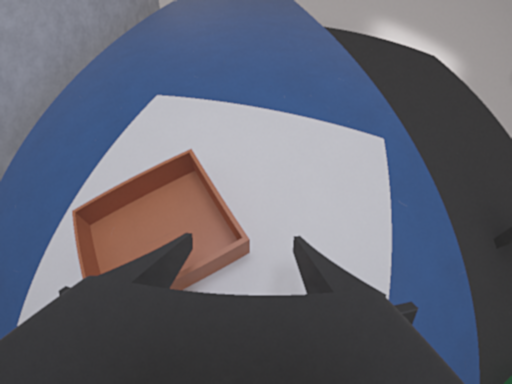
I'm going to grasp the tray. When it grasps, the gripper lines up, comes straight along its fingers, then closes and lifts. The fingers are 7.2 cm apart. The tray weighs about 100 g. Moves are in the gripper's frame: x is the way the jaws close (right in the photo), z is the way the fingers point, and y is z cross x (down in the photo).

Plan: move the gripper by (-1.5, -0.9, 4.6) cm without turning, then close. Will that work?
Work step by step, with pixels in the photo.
Open fingertips: (190, 213) and (269, 216)
Their height above the table: 1.7 cm
Way in: clear.
The fingers overlap it by 2.6 cm from their tips.
Width at the pads: 2.3 cm
Once gripped, the pads press on it head-on.
Weight: about 100 g
Center of mass: (151, 235)
The pads can hold that.
Answer: Yes
